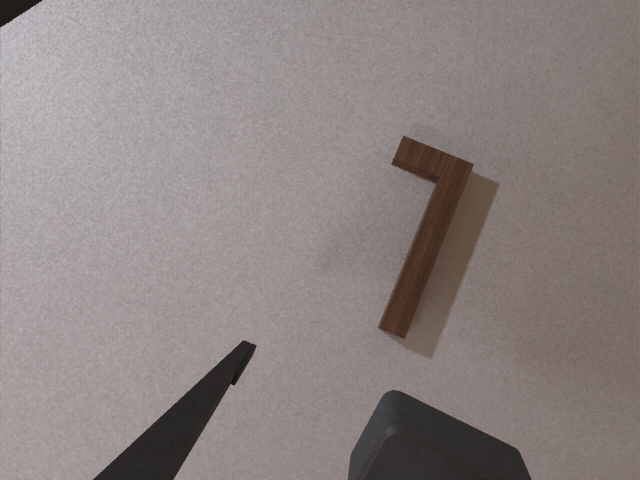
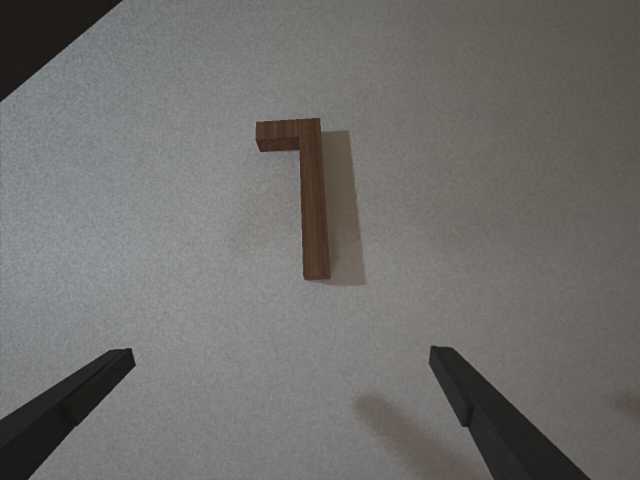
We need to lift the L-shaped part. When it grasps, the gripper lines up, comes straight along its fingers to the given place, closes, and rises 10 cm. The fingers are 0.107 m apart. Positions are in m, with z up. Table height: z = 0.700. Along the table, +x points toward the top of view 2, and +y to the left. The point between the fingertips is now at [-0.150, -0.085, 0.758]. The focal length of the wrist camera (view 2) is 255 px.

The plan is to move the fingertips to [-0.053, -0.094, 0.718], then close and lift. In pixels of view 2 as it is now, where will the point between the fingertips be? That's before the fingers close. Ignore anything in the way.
[313, 181]

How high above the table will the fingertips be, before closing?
0.018 m

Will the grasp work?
No.

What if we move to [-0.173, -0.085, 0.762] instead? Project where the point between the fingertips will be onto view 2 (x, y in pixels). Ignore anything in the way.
[273, 435]

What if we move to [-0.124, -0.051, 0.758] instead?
[196, 282]
